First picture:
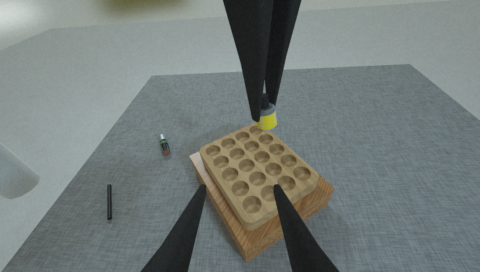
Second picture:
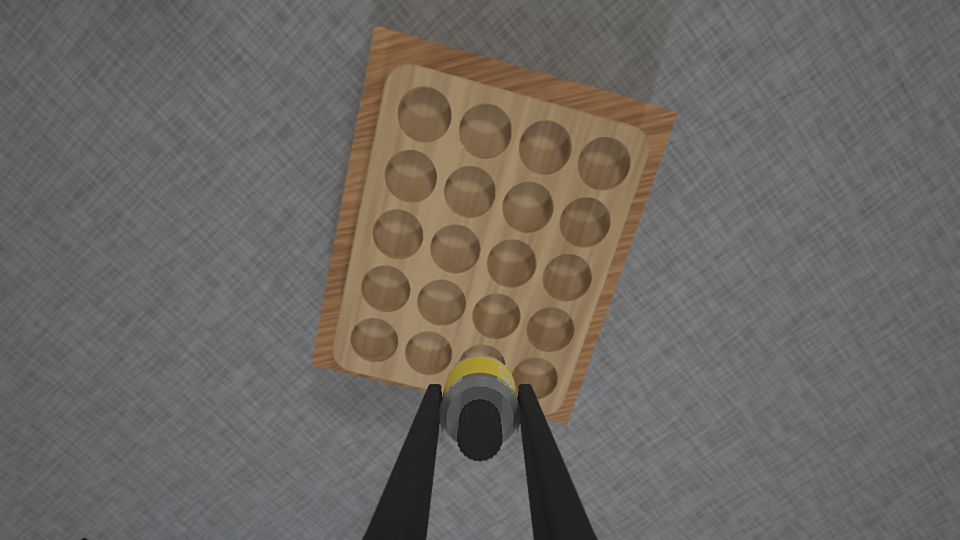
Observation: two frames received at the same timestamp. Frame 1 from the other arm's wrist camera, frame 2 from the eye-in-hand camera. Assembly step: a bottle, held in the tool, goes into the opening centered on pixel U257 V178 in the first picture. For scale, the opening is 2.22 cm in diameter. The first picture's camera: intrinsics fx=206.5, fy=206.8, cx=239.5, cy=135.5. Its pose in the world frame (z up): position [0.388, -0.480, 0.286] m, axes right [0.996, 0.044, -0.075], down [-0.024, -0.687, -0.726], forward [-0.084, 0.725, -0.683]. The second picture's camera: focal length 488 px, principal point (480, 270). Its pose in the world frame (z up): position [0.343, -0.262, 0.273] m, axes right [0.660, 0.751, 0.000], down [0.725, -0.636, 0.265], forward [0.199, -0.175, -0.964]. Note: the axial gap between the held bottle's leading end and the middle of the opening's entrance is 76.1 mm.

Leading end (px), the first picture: (267, 126)
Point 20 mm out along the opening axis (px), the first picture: (257, 168)
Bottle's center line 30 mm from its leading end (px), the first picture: (263, 102)
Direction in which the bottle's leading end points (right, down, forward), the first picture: [0.21, 0.79, 0.58]
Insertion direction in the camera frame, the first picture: [0.07, 0.73, 0.68]
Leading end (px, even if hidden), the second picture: (480, 387)
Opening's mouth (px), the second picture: (441, 302)
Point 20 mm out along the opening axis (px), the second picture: (437, 318)
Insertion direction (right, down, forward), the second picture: [0.00, -0.26, 0.96]
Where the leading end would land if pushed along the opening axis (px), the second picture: (480, 304)
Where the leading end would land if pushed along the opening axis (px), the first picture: (266, 170)
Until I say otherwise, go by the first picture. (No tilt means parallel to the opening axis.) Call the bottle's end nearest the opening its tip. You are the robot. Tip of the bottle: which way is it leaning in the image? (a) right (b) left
a
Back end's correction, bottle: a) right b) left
a
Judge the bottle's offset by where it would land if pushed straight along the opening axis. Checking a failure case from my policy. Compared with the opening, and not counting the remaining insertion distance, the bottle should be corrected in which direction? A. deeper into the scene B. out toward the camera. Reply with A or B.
B
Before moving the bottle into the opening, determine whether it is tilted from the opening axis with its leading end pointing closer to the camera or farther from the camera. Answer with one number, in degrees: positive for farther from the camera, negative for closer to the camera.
-7
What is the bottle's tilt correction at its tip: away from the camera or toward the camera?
The tip needs 7° away from the camera.
